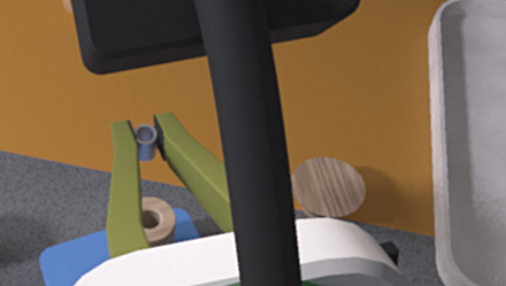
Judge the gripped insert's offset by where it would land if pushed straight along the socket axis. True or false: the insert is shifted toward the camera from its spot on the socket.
False

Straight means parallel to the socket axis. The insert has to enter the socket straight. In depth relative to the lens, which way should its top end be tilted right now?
Away from the lens

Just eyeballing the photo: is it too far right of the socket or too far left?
It's too far left.

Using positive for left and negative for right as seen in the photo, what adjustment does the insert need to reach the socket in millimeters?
-2.6 mm
